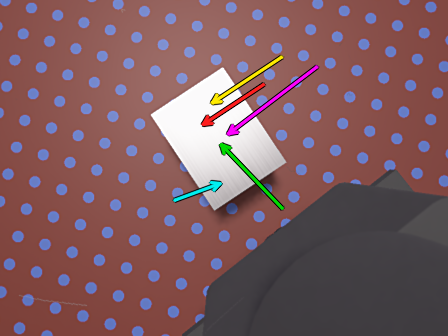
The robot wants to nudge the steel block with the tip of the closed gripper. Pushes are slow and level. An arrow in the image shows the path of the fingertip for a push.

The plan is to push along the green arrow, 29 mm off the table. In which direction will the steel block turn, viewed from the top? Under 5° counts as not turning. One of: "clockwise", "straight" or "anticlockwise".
straight
